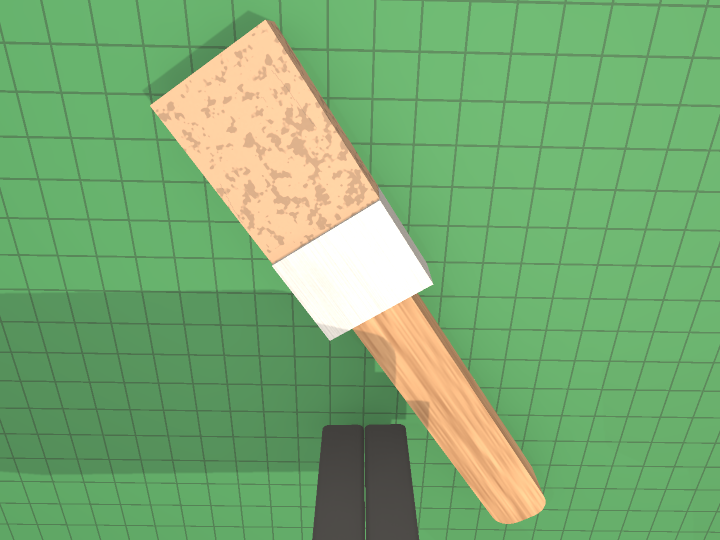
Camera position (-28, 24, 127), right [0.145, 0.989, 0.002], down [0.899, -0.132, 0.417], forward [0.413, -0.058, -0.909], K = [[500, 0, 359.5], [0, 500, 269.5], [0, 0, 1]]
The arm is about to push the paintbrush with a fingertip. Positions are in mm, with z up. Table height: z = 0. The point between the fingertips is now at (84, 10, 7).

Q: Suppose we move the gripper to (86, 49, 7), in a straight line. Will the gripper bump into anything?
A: Yes
